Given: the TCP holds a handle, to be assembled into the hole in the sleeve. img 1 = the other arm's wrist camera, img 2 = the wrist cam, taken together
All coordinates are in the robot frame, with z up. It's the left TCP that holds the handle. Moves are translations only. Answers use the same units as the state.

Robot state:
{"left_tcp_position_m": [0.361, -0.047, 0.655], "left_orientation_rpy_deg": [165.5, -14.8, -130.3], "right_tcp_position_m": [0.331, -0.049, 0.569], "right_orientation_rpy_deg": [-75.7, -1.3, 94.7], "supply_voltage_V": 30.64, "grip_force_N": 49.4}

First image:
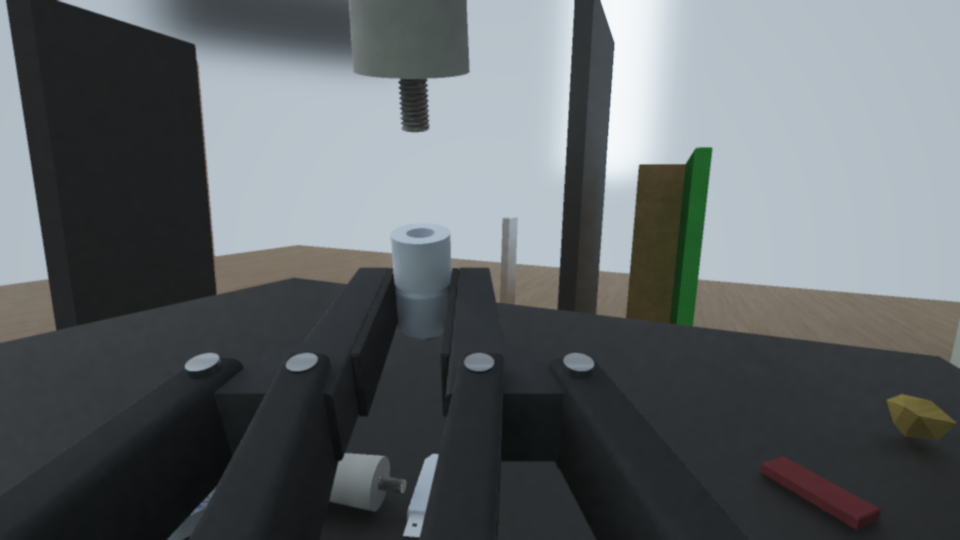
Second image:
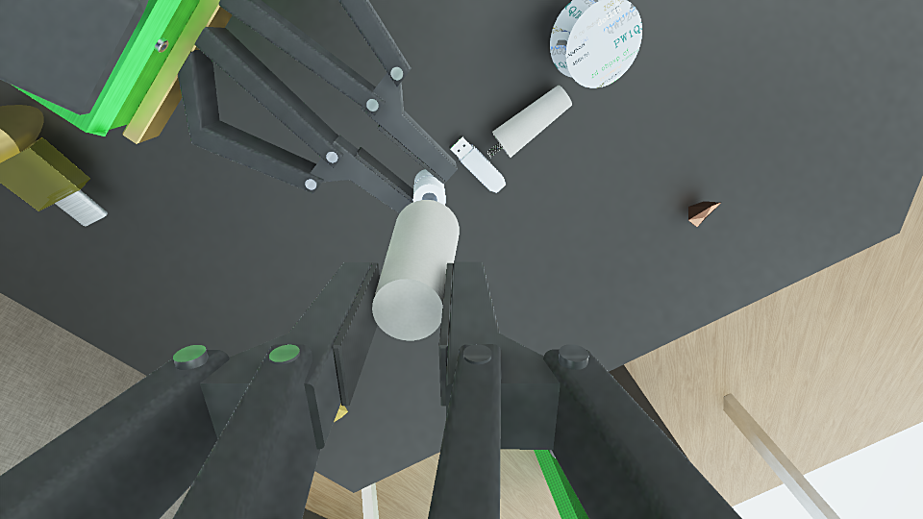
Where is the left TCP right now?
[0.361, -0.047, 0.655]

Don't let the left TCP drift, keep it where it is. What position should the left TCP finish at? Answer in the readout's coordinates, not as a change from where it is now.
[0.361, -0.047, 0.655]
